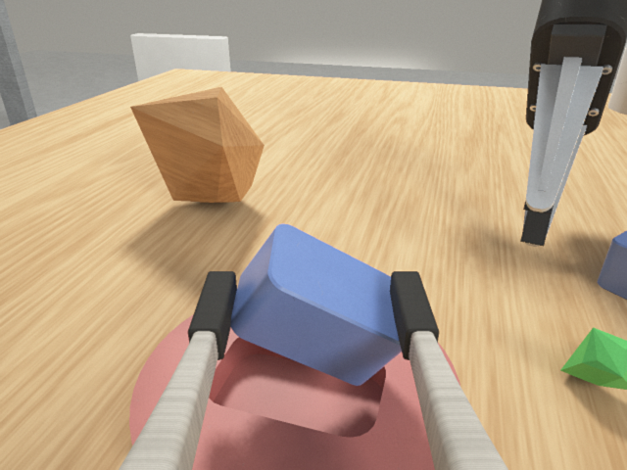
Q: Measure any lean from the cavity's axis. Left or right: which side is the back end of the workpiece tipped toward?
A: Right
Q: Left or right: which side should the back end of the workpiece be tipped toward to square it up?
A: Left
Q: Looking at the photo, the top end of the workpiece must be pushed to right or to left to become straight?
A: left
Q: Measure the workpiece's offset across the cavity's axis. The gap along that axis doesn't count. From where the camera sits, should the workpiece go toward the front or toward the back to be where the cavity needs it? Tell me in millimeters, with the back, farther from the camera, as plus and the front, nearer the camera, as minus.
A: -4 mm
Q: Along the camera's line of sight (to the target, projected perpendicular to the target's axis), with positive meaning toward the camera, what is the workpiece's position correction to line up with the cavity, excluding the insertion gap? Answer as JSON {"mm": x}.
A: {"mm": 4}
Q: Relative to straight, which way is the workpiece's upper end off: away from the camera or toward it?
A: Its upper end is off toward the camera.
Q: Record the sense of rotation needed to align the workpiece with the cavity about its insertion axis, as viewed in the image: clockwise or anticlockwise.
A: clockwise
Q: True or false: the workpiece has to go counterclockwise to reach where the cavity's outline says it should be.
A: False.
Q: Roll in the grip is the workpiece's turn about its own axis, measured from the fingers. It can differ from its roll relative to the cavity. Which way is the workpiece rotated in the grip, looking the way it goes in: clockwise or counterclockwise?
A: clockwise
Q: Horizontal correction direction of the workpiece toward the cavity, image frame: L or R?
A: L
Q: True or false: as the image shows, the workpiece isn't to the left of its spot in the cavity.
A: True
